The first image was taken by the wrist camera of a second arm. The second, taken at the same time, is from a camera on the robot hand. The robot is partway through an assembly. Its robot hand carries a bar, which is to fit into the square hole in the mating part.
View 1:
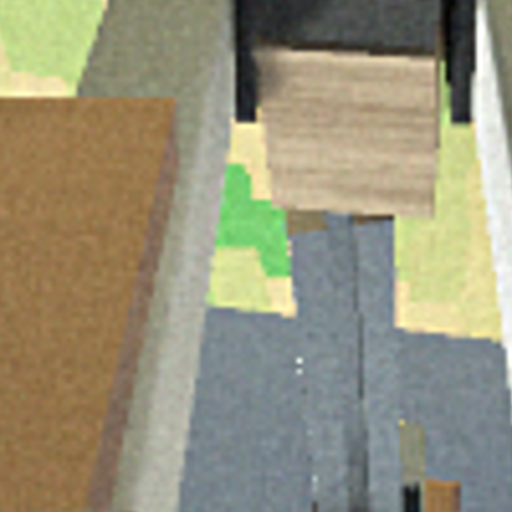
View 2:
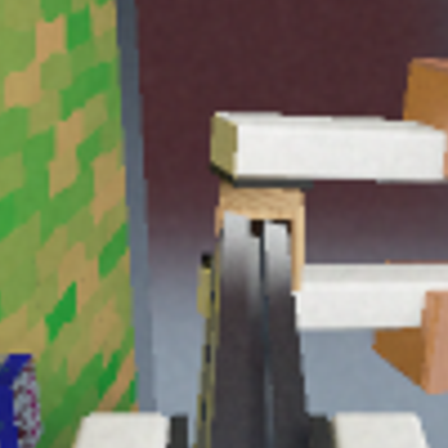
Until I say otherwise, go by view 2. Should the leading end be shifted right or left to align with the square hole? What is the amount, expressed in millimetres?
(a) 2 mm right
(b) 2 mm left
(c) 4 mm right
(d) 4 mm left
a

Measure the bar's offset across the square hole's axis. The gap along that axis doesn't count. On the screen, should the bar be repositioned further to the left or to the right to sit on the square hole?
It should be repositioned further to the right.

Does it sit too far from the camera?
No.

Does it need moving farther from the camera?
Yes.

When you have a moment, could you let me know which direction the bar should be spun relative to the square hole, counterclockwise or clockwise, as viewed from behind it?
Counterclockwise

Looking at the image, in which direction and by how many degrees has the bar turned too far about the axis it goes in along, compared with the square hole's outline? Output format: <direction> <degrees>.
clockwise 15
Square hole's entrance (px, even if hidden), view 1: (360, 145)
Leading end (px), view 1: (333, 182)
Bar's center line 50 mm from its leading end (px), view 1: (351, 437)
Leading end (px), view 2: (247, 248)
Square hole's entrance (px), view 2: (261, 251)
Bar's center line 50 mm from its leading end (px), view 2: (248, 366)
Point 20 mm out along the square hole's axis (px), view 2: (262, 289)
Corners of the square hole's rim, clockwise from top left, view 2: (228, 220), (293, 220), (293, 281), (229, 282)
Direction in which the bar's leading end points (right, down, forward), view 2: [0.00, -0.33, 0.94]
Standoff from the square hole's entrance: 9 mm
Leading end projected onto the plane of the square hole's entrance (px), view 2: (247, 233)
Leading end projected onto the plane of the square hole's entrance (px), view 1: (329, 123)

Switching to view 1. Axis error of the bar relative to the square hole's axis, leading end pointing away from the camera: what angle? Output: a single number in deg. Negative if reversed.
0
